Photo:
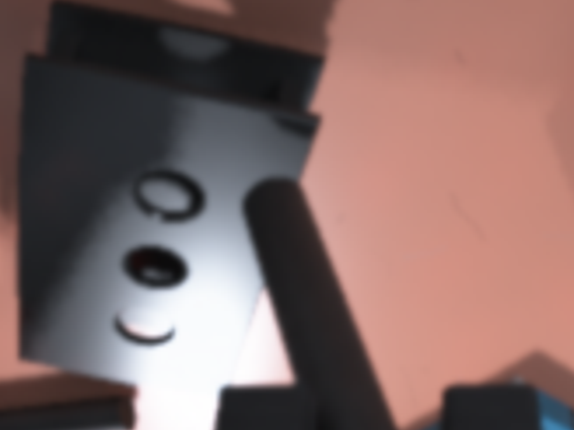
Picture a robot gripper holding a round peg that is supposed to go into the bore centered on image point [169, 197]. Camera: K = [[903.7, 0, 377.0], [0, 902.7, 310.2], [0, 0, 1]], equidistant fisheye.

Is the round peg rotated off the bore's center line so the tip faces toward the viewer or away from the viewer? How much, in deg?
away, 10°
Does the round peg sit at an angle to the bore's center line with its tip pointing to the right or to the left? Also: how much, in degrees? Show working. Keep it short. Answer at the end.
Tip at (273, 203)
30 mm back along its center line: (336, 384)
If it were straight, that would be at (252, 410)
The difference has a component of 76.2 px to the right
At about 9.85 px/mm, that's 76.2 / 9.85 = 7.7 mm
Its rear end leans asin(7.7 / 30) = 15° that way, so its tip points to the left
Final answer: left, 15°
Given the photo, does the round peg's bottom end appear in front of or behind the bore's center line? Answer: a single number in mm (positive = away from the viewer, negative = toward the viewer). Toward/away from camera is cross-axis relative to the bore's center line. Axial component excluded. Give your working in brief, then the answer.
Tip at (273, 203), bore at (169, 197)
Gap along the axis ≈ 6.0 mm
Pushed straight in, it lands at (277, 170)
Its miss has a component of 44.3 px toward the viewer
Scale that way ≈ 5.51 px/mm
Offset = 44.3 / 5.51 = 8.0 mm
Final answer: -8.0
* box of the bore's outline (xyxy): [137, 173, 201, 220]
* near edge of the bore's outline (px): (172, 173)
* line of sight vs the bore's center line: 46°
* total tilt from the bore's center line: 18°
